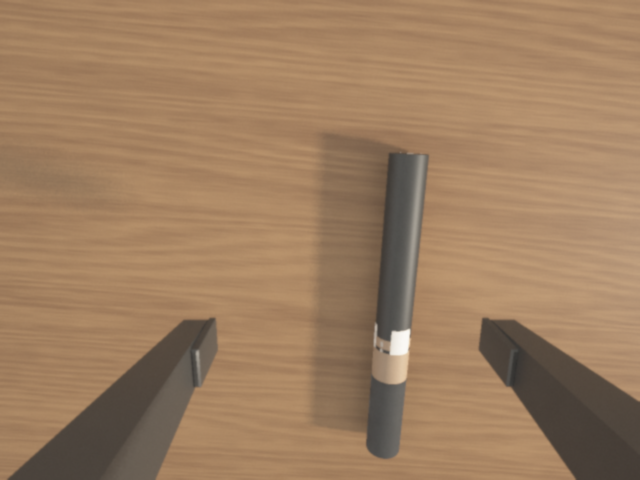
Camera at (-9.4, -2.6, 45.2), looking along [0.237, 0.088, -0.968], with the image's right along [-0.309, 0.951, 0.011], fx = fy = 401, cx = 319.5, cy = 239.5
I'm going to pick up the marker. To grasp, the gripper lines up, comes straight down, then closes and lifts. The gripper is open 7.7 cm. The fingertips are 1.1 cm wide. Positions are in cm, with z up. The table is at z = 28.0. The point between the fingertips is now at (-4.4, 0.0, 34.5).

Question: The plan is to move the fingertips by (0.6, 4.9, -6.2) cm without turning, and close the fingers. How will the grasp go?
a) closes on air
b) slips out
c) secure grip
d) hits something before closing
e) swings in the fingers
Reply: c
